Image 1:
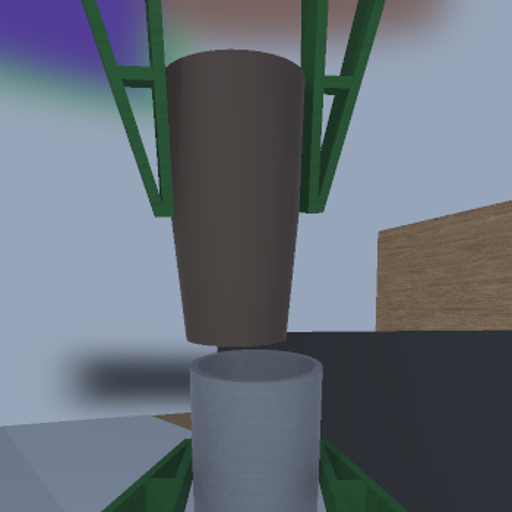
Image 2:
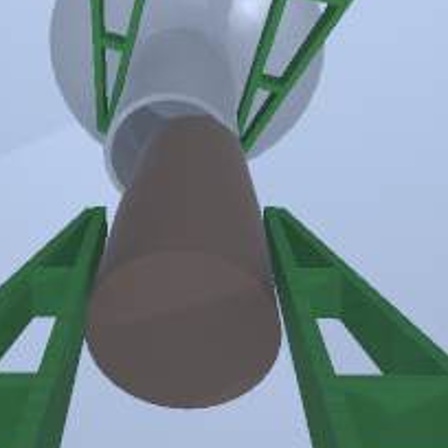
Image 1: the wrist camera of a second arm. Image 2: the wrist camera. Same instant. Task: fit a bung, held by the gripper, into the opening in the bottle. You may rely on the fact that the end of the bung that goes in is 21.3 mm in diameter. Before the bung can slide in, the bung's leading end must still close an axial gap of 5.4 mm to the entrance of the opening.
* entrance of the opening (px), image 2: [171, 156]
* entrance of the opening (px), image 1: [256, 363]
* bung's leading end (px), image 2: [193, 161]
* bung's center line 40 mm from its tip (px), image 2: [182, 326]
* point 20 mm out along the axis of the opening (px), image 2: [163, 215]
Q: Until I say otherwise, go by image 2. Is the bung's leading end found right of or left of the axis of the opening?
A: right
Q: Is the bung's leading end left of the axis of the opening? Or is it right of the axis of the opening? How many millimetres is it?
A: right, 3.9 mm
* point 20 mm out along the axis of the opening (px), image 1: [256, 252]
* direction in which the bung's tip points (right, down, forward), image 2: [0.06, -0.36, 0.93]
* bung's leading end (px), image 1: [236, 337]
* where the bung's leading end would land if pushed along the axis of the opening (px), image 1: [236, 367]
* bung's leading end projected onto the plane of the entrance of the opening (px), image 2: [193, 147]
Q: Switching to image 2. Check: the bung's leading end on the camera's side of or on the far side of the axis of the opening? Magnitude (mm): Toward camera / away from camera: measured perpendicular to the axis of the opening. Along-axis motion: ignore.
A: camera's side, 2.1 mm
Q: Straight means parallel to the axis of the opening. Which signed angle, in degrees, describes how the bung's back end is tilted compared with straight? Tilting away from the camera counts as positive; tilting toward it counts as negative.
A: +2°
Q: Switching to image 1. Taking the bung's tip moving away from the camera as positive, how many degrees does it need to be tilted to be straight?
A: 2°
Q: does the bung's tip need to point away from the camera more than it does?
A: yes
